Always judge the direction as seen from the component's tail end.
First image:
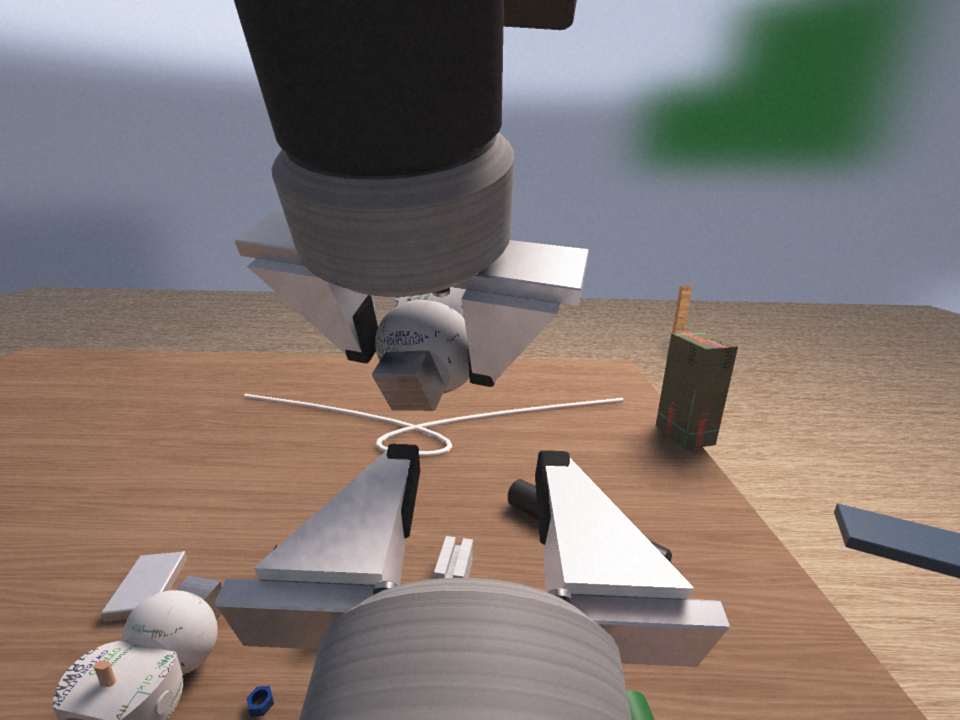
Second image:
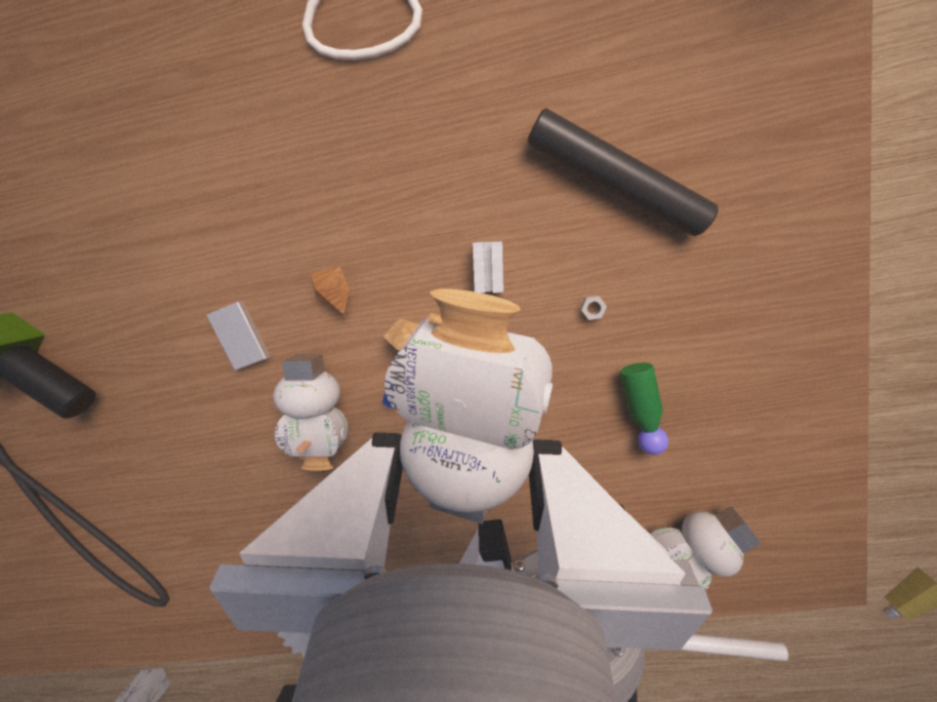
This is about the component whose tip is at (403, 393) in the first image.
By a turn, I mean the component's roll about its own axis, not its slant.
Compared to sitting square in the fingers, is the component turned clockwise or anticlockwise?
Clockwise

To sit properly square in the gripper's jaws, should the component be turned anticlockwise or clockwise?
Anticlockwise

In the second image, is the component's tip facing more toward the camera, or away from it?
Away
